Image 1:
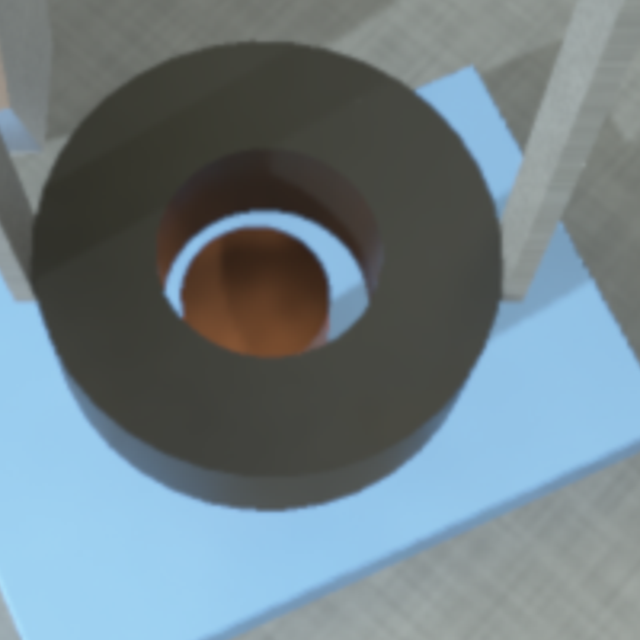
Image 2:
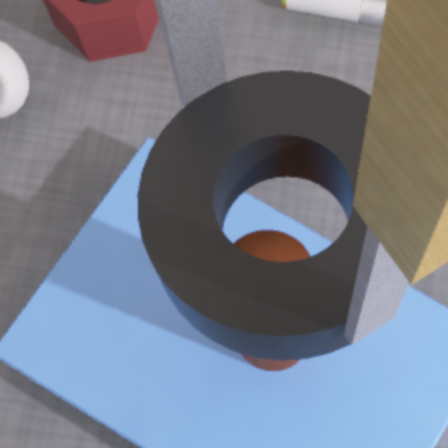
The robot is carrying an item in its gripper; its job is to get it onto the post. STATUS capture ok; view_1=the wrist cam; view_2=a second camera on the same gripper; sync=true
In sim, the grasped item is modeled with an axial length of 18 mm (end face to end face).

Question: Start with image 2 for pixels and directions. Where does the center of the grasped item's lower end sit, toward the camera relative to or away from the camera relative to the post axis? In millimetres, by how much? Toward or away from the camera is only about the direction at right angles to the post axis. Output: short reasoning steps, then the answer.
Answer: Image 2: bottom at (285, 233), post at (267, 273)
Image 1: bottom at (266, 305), post at (255, 294)
Let g be the gap along the axis, d the offset away from image 2's camera, and s the offset to the right in image 2
s ≈ 5.5 mm
In image 2 it looks 9.3 mm out along the axis: 0.37 g + 0.93 d - 0.04 s = 9.3
In image 1 it looks -1.8 mm out along the axis: 0.43 g - 0.5 d - 0.75 s = -1.8
Solving: g = 11.8 mm, d = 5.5 mm
Answer: 5.5 mm away
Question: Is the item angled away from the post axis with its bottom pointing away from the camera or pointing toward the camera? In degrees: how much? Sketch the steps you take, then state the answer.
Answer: Bottom at (285, 233)
10 mm back along its center line: (284, 214)
If it were straight, that would be at (285, 215)
The difference has a component of 1.5 px away from the camera
At about 3.93 px/mm, that's 1.5 / 3.93 = 0.4 mm
Its upper end leans asin(0.4 / 10) = 2° that way, so its bottom points toward the camera
Answer: 2 deg toward
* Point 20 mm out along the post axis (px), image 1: (251, 235)
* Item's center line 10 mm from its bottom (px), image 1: (268, 276)
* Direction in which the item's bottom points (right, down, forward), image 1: [-0.04, 0.20, 0.98]
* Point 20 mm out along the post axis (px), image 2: (263, 242)
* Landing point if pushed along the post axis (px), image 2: (286, 253)
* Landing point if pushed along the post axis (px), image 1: (267, 336)
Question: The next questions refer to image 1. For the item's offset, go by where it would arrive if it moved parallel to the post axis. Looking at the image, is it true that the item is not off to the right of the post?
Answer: No
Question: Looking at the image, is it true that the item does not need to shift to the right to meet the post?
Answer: Yes
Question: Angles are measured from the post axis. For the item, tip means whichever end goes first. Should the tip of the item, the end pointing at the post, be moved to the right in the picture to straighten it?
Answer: Yes
